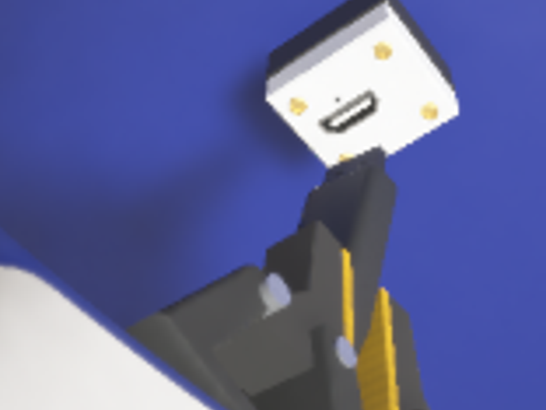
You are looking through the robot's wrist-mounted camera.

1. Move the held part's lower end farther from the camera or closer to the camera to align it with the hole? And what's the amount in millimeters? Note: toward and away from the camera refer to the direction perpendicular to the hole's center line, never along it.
3.9 mm farther
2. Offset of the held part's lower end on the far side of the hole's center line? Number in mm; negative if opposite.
-3.9
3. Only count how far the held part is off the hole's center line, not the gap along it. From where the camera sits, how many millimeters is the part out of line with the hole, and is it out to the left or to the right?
1.4 mm, to the right
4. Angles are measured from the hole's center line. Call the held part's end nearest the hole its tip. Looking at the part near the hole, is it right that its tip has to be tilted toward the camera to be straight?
No
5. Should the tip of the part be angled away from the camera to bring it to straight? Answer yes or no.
yes
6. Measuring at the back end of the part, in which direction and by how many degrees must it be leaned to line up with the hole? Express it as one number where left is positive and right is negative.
-12.3°
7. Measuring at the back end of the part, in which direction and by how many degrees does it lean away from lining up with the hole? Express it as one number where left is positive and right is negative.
+12.3°
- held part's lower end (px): (359, 162)
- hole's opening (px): (350, 115)
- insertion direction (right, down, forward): [0.00, -0.57, 0.82]
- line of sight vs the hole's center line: 31.5°
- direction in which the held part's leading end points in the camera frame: [0.20, -0.66, 0.73]
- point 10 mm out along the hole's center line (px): (352, 137)
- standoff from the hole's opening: 25.8 mm
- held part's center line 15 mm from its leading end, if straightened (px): (362, 205)
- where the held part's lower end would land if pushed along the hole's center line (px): (355, 100)
